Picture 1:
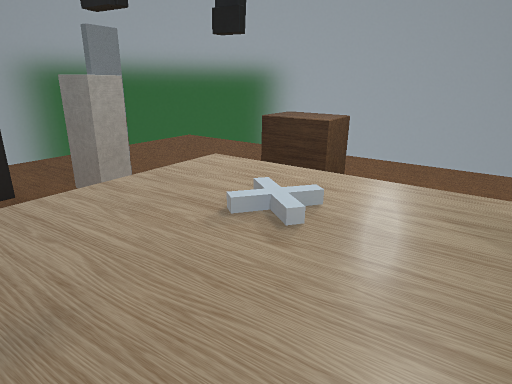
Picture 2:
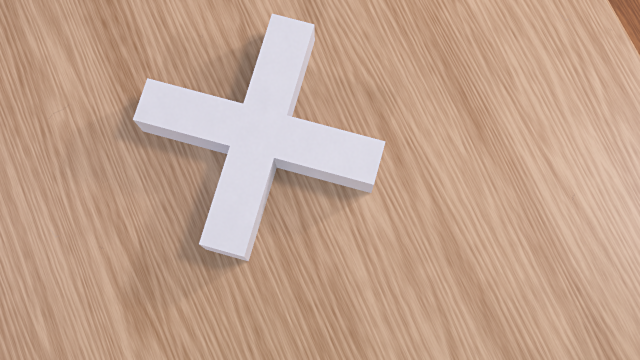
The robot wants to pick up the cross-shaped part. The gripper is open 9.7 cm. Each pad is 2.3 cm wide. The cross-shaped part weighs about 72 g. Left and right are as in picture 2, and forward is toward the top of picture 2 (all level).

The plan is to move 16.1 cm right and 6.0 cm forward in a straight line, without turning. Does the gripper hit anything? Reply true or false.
false
